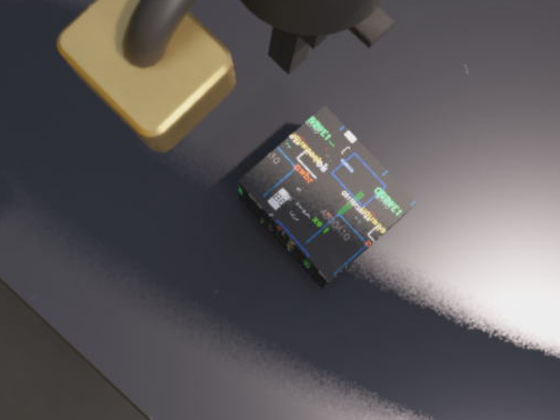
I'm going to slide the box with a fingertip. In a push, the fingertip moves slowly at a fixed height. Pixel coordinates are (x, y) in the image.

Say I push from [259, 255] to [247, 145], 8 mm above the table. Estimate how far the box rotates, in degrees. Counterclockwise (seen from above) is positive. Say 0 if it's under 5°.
-28
